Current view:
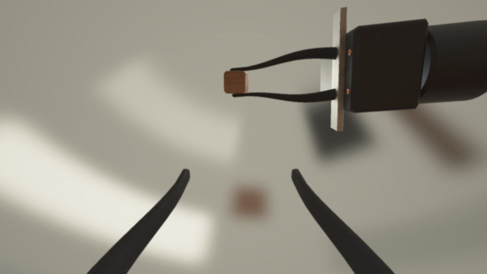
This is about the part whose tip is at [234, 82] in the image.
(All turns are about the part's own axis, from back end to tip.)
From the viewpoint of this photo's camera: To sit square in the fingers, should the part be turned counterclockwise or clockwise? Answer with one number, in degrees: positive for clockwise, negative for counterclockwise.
-5
